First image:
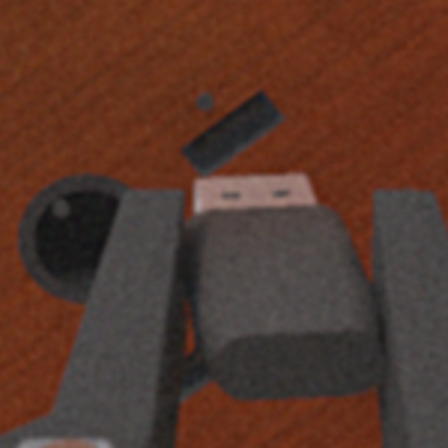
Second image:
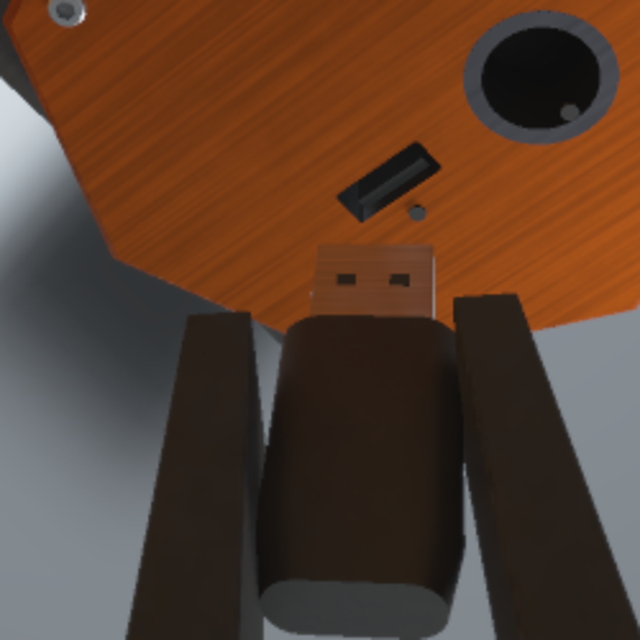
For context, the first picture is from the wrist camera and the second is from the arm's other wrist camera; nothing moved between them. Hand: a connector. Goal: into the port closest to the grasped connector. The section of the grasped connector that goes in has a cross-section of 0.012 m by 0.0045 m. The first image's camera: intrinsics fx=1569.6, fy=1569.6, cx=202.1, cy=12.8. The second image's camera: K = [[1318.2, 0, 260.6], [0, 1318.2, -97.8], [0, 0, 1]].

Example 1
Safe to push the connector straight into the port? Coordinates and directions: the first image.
Not yet. Swing the connector's back end 2° to the left, pivoting on its leading end. Turn it 37° anticlockwise, as seen from its back end. Shift the connector 1 mm to the left and 2 mm nearer to the camera. Then guide it straight in.
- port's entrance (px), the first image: [232, 134]
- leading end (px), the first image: [251, 195]
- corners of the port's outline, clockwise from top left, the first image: [178, 149], [262, 88], [286, 119], [203, 179]
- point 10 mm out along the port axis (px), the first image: [236, 164]
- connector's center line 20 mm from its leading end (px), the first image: [271, 268]
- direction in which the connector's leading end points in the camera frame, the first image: [-0.07, -0.24, 0.97]
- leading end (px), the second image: [376, 260]
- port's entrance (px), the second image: [388, 182]
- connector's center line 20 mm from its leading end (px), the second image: [367, 405]
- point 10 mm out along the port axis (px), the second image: [388, 235]
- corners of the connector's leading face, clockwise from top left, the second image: [317, 242], [433, 242], [435, 278], [320, 277]
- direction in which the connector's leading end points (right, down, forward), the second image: [0.12, -0.41, 0.90]
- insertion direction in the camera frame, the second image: [0.08, -0.38, 0.92]
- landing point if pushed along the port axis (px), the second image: [377, 172]
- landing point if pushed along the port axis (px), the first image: [242, 145]
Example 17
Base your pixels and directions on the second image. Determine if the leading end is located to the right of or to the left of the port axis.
left
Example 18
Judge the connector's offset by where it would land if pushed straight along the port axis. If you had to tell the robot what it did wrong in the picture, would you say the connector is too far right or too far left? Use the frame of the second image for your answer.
I'd say it's too far left.
